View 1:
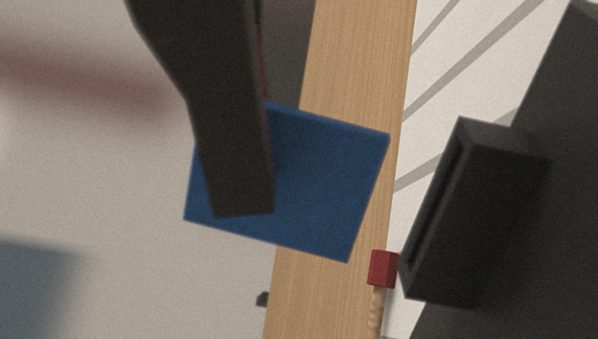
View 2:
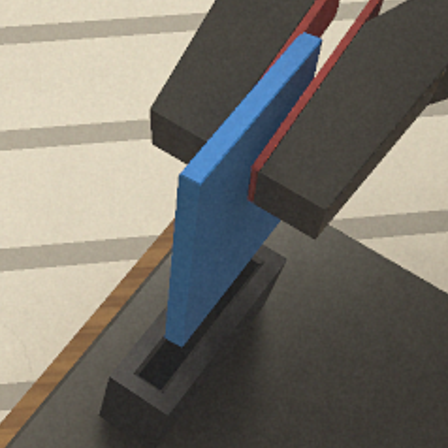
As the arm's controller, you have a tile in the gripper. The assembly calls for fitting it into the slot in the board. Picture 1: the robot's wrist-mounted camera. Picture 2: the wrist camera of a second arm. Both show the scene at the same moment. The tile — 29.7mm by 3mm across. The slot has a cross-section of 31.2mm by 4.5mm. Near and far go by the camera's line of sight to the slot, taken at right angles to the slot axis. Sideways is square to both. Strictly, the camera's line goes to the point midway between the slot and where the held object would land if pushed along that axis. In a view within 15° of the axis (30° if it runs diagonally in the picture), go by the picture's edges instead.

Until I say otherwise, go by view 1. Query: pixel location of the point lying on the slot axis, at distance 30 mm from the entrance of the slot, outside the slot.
(286, 181)

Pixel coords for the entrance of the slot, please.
(430, 210)

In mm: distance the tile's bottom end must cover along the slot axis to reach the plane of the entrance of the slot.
13.3 mm

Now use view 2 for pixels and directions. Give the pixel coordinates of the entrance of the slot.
(201, 315)

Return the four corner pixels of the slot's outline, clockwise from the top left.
(238, 248), (260, 261), (161, 388), (138, 373)

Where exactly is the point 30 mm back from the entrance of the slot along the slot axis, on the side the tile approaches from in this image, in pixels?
(244, 206)

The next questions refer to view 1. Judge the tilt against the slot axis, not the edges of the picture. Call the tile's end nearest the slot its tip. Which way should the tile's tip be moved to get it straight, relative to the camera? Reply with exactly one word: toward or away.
away

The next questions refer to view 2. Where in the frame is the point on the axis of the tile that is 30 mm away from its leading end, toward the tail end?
(248, 136)

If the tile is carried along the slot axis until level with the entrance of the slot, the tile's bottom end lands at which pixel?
(207, 320)

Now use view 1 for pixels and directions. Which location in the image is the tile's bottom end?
(368, 202)

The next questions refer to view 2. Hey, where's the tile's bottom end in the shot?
(225, 277)

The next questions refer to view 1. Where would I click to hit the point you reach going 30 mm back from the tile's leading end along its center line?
(221, 163)

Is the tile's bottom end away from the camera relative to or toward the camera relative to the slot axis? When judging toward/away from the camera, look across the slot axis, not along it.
toward

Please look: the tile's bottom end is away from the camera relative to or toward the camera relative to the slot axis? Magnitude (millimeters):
toward, 1.0 mm

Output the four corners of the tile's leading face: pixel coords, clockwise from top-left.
(390, 133), (390, 140), (347, 264), (348, 255)

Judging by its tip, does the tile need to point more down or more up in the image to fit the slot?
up

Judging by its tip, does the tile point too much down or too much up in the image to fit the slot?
down

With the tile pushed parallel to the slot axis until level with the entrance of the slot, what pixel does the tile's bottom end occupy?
(431, 215)

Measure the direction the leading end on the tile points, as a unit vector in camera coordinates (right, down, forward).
[0.97, 0.26, 0.00]

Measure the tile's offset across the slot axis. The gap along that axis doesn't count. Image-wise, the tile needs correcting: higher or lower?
Higher

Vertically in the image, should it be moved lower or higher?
Higher

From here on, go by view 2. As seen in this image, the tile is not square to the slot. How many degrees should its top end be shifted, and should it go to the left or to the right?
7.9 degrees, to the right

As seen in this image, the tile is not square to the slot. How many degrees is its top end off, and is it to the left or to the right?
7.9 degrees, to the left
